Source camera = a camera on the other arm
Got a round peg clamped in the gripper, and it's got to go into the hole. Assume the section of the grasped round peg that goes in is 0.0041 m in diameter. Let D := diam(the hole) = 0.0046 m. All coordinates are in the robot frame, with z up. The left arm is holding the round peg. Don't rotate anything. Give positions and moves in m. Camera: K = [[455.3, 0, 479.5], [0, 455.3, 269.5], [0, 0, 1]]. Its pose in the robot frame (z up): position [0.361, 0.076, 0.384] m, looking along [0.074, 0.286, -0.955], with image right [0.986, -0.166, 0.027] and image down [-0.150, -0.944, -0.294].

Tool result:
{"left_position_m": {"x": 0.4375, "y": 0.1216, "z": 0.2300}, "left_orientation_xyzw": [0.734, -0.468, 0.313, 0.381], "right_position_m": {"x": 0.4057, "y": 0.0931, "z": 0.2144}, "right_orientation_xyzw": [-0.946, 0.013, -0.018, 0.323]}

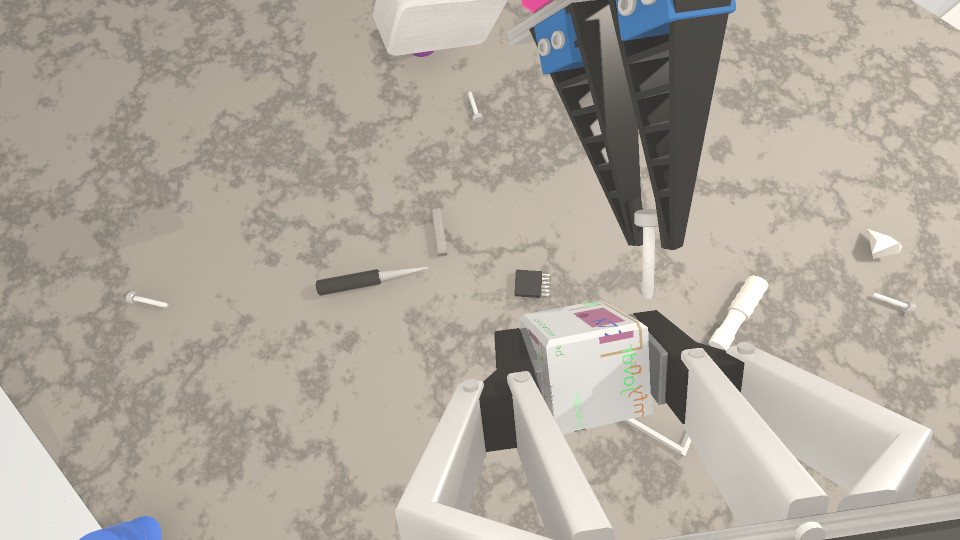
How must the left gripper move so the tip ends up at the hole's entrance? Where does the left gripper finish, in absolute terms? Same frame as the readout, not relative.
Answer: {"x": 0.4099, "y": 0.1182, "z": 0.2357}
